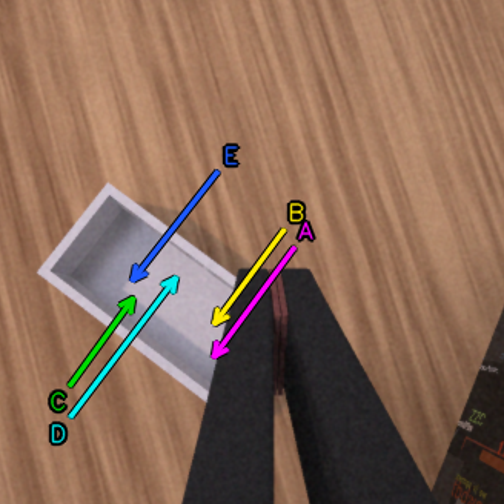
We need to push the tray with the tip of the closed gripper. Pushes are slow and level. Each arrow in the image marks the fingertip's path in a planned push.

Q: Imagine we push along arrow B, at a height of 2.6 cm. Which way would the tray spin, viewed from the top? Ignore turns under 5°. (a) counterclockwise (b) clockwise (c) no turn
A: b
